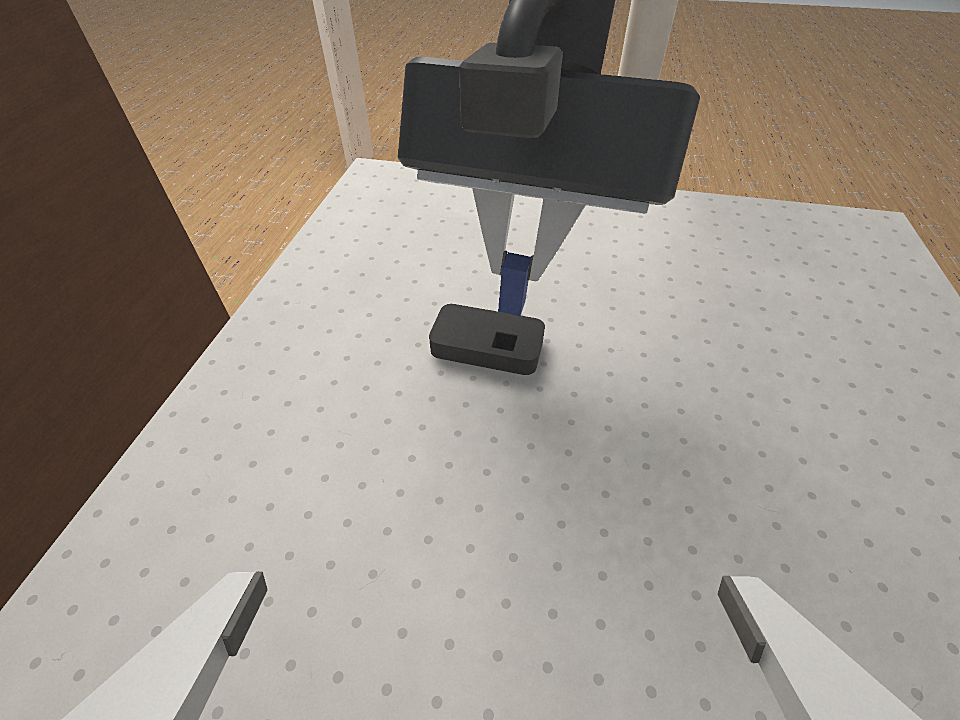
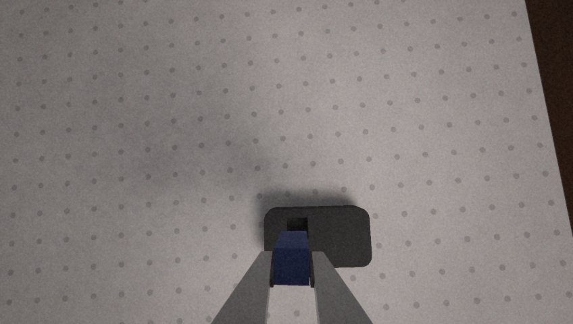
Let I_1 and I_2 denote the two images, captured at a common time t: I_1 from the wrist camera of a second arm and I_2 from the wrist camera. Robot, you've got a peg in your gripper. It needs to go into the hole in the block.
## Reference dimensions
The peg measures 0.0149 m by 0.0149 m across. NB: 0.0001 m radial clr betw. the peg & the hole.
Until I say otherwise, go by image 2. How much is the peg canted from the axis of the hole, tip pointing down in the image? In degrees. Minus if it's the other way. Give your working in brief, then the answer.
Tip at [294, 243]
30 mm back along its center line: [292, 261]
If it were straight, that would be at [294, 263]
The difference has a component of 2.0 px up in the image
At about 2.31 px/mm, that's 2.0 / 2.31 = 0.9 mm
Its back end leans asin(0.9 / 30) = 2° that way, so its tip points down in the image
Final answer: 2
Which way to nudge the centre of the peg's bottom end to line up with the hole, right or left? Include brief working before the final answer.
Tip at [294, 243], hole at [297, 228]
Gap along the axis ≈ 31.2 mm
Pushed straight in, it lands at [293, 231]
Its miss has a component of 3.8 px left
Scale that way ≈ 1.35 px/mm
Offset = 3.8 / 1.35 = 2.8 mm
Final answer: Right
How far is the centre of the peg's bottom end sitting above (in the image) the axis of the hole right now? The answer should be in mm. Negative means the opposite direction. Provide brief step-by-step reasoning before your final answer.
Tip at [294, 243], hole at [297, 228]
Gap along the axis ≈ 31.2 mm
Pushed straight in, it lands at [293, 231]
Its miss has a component of 3.1 px down in the image
Scale that way ≈ 1.38 px/mm
Offset = 3.1 / 1.38 = 2.2 mm
Final answer: -2.2
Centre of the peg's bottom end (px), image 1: [511, 306]
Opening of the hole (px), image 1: [504, 341]
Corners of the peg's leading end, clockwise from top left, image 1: [503, 296], [525, 301], [520, 316], [498, 311]
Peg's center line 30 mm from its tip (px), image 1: [516, 270]
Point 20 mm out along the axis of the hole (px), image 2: [298, 235]
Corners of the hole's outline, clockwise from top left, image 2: [286, 218], [307, 217], [308, 238], [287, 239]
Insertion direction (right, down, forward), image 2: [0.02, 0.09, 1.00]
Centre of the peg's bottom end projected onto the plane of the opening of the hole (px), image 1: [509, 339]
